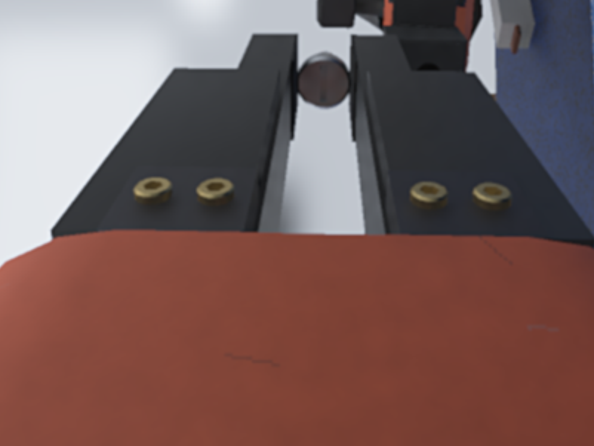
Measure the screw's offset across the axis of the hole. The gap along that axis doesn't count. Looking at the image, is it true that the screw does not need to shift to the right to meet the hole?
No
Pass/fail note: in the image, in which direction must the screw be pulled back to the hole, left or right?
Right
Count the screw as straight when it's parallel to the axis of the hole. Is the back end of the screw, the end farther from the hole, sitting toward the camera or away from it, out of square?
Toward the camera
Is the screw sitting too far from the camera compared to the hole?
No
